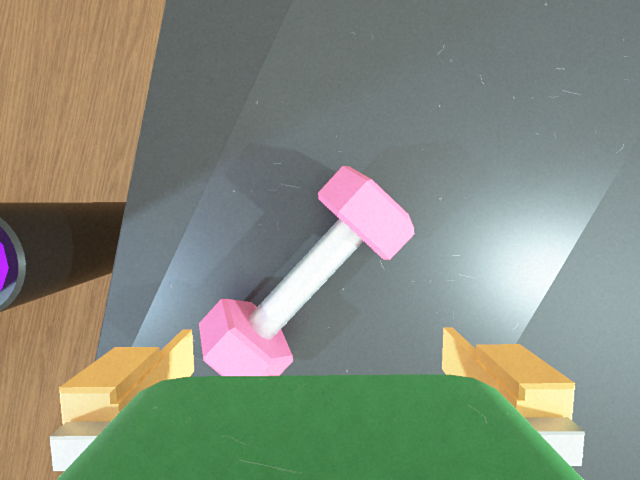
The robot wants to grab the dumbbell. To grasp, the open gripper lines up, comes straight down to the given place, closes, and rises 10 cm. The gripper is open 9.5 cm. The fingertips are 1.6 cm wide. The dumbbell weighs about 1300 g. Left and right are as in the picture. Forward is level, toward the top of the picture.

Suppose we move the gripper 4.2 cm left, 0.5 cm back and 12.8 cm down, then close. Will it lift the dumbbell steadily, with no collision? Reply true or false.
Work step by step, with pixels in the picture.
Open fingertips: [199, 282] and [325, 281]
Their height above the table: 2.5 cm
Way in: a finger hits the dumbbell at [325, 275].
Answer: false

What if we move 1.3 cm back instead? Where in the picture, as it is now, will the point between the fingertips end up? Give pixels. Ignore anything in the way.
[318, 382]

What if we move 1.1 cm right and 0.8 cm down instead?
[344, 340]

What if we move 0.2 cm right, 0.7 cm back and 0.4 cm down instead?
[322, 361]

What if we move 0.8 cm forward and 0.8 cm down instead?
[318, 320]

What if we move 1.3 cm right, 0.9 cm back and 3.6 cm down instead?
[344, 334]

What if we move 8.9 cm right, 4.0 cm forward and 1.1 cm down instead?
[539, 241]

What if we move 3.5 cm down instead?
[318, 317]
